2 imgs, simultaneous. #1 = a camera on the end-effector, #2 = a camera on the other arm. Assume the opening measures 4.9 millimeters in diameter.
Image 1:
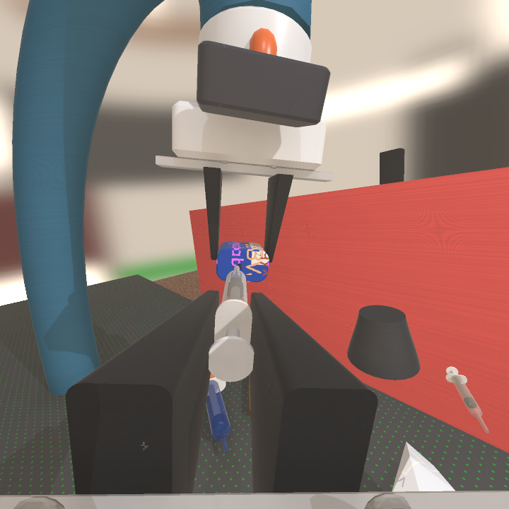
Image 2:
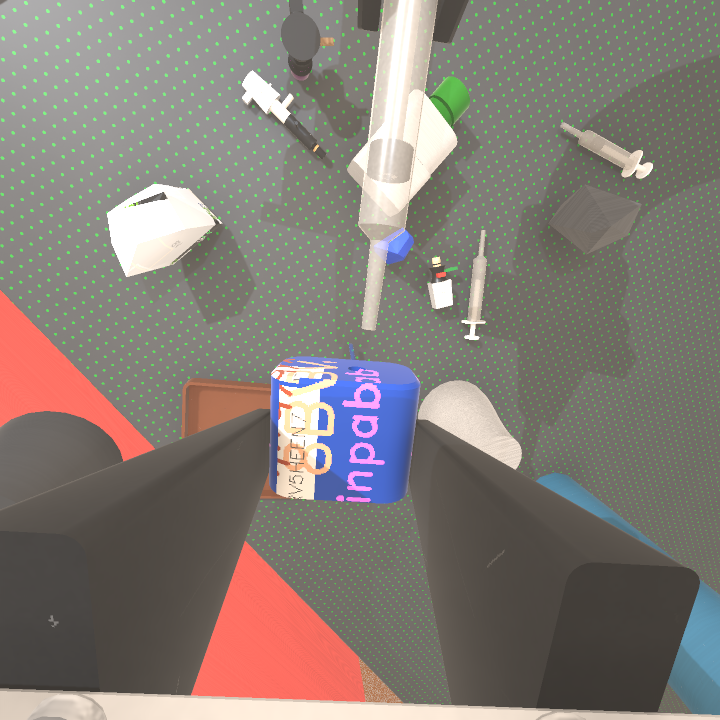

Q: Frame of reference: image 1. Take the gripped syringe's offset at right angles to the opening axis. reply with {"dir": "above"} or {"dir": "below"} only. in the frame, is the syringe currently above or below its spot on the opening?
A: {"dir": "above"}
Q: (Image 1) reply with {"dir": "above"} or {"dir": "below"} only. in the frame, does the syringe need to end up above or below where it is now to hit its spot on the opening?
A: {"dir": "below"}
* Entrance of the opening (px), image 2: (356, 368)
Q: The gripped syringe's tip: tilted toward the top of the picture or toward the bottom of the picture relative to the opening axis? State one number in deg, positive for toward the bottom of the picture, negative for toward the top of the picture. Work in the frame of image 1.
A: 0
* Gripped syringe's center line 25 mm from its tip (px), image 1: (236, 279)
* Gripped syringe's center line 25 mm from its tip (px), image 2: (381, 225)
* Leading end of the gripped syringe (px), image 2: (368, 329)
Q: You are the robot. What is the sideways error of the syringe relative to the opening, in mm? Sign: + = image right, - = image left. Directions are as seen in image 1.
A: -2 mm
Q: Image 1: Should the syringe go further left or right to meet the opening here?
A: right
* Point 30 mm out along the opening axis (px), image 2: (366, 251)
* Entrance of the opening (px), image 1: (239, 266)
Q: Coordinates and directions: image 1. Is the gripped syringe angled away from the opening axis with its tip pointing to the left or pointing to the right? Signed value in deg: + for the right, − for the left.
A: +3
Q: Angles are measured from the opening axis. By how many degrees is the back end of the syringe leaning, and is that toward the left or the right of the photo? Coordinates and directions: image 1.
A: 3°, toward the left.
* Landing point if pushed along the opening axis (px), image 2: (364, 371)
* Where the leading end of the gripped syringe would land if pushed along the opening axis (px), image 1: (236, 263)
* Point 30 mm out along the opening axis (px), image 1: (240, 279)
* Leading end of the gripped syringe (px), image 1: (236, 268)
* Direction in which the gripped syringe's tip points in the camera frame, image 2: [-0.12, 0.97, 0.22]
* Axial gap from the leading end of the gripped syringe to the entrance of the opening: 11 mm
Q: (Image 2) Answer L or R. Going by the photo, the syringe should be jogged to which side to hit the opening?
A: L
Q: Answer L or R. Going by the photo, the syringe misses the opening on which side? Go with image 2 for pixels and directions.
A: R
